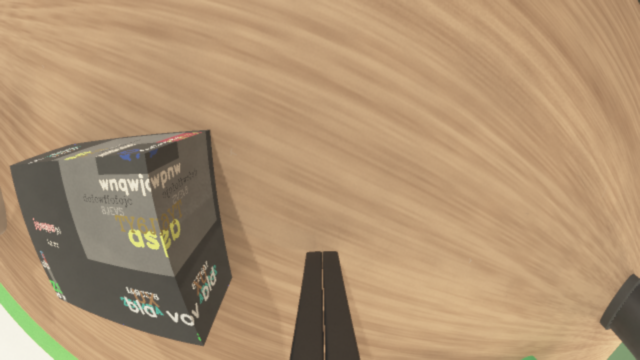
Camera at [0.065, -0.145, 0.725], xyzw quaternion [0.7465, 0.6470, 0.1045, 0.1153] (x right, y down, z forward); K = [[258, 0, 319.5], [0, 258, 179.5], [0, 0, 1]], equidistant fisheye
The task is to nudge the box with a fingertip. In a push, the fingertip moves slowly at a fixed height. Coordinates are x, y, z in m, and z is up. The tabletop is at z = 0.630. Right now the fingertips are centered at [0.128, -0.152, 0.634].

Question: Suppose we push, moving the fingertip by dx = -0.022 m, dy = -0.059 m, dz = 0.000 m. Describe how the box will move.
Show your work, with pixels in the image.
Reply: The push goes from [322, 256] to [182, 225].
In the image, it goes mostly left.
The center of mass is at [111, 228]. Projected to the push's height, it's at [133, 212].
The push's line passes through the center of mass.
Pushing left, through the center of mass, slides it with almost no turn.
Answer: It slides along with almost no turn.

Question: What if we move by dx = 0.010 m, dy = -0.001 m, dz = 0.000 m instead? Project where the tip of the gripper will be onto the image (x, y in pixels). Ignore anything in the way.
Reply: [324, 274]

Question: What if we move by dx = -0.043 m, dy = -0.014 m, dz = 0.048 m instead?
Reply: [226, 222]
